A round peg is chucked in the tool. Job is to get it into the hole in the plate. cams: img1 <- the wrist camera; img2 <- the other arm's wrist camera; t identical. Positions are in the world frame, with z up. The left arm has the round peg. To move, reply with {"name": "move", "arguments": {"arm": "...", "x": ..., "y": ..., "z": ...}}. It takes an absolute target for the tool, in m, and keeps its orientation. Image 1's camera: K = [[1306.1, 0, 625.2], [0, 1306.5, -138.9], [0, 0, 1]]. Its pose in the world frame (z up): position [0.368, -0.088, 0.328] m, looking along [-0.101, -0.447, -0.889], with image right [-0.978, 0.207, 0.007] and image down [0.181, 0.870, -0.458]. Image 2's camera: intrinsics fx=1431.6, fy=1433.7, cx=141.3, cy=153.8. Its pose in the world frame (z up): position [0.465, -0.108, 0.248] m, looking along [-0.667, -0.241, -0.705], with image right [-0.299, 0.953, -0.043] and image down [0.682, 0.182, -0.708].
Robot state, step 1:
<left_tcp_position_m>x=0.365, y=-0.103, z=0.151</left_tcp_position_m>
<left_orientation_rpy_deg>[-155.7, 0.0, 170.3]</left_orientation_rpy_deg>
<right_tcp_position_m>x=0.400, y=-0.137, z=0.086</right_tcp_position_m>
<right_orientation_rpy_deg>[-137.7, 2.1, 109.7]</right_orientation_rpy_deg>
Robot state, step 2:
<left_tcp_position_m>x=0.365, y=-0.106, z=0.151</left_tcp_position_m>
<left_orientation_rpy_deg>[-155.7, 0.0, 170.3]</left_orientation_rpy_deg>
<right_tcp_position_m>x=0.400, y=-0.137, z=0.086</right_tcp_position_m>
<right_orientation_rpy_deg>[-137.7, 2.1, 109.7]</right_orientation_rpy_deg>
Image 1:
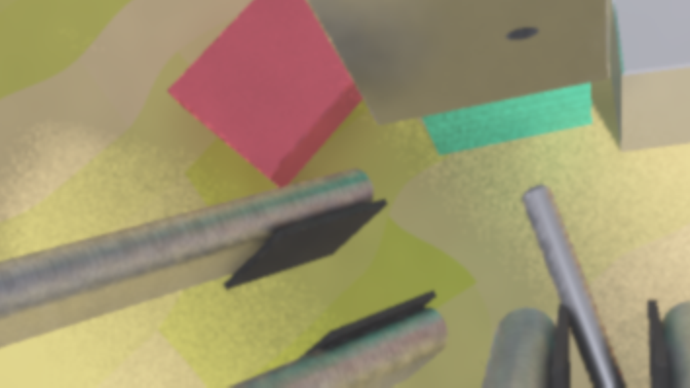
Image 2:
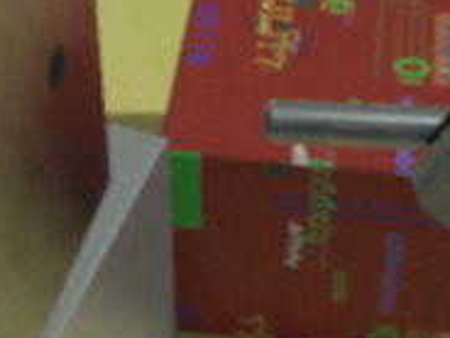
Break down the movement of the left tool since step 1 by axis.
x=0.000, y=-0.003, z=0.000
